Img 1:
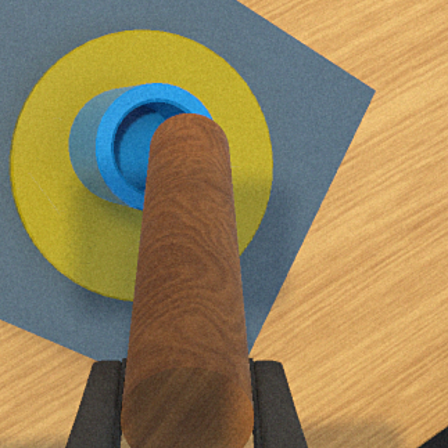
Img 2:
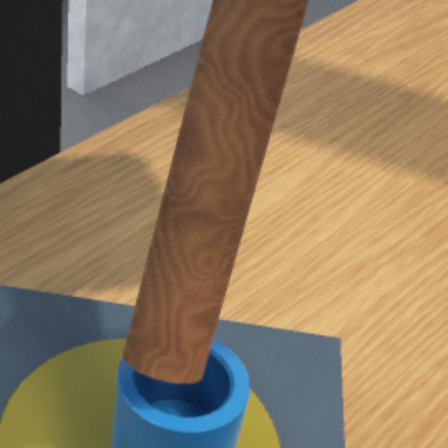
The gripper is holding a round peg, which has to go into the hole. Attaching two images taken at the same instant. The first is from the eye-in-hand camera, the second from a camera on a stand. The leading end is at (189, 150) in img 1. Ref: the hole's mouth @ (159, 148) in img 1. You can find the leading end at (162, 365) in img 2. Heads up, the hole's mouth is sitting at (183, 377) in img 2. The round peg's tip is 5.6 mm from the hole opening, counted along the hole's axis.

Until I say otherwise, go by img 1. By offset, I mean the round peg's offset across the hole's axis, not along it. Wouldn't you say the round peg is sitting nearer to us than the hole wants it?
No
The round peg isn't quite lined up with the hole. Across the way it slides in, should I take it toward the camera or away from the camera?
toward
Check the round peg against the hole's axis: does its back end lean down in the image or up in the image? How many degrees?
22 degrees down
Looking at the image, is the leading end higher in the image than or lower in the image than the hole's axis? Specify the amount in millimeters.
0.1 mm lower
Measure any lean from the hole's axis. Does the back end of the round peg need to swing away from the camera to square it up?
Yes
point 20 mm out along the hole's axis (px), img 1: (186, 150)
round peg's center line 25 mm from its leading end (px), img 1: (189, 195)
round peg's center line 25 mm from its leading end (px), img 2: (189, 264)
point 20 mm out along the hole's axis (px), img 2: (193, 318)
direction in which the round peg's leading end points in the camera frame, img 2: [-0.22, 0.94, 0.26]
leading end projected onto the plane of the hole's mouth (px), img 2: (160, 381)
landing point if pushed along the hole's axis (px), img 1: (182, 150)
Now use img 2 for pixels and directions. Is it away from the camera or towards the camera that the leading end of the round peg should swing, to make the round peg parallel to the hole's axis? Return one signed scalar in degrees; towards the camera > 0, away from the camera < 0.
-28
